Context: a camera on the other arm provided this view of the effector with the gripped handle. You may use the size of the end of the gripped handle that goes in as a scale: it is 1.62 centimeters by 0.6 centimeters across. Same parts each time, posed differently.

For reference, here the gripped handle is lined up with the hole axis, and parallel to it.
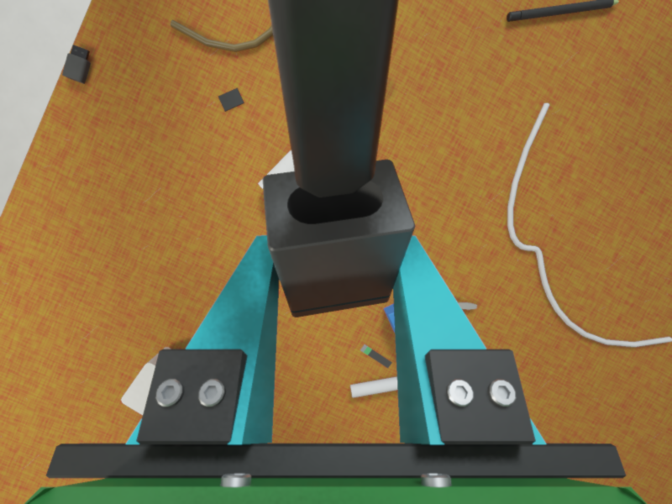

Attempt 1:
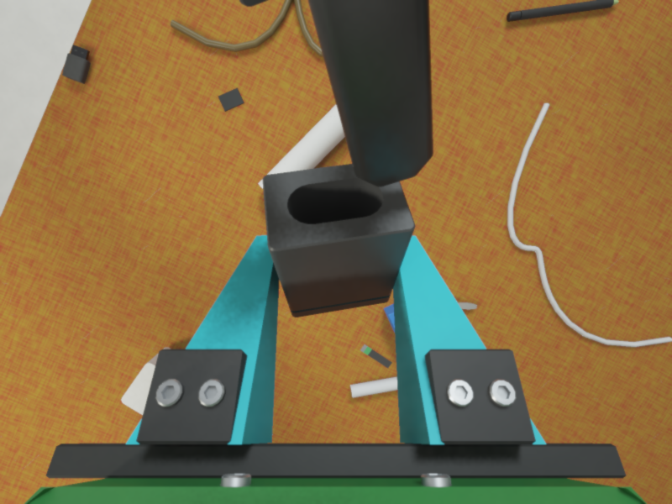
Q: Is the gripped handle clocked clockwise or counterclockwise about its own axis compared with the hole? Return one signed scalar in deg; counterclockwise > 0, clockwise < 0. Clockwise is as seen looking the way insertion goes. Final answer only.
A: 0
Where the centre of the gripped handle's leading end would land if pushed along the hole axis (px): (391, 194)
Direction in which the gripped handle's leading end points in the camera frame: [0.25, 0.58, 0.78]
